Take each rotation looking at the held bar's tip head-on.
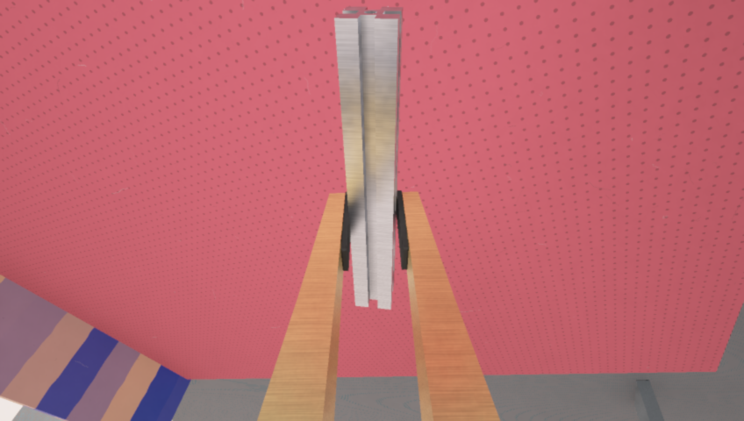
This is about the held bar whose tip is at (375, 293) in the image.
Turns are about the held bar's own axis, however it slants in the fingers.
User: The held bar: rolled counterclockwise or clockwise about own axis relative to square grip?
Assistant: counterclockwise
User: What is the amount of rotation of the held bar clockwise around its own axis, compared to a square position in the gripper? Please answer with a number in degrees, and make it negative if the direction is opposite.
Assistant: -9
